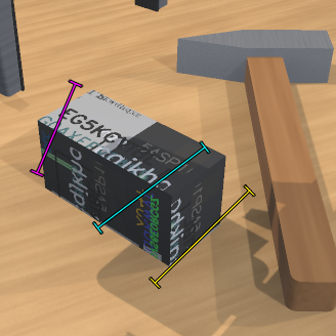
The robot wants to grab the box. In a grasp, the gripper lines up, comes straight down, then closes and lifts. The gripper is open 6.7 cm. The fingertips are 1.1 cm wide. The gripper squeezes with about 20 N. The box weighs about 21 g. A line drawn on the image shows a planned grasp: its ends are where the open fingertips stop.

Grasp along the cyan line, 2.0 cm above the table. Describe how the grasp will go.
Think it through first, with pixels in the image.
Open fingertips: [97, 227] and [204, 147]
Way in: clear.
The fingers overlap it by 1.6 cm from their tips.
Width at the pads: 3.1 cm
Once gripped, the pads press on it head-on.
Weight: about 21 g
Center of mass: [129, 173], 1.4 cm horizontally from the middle of where it's gripped
The pads can hold that.
Answer: It's held firmly, and lifts cleanly.
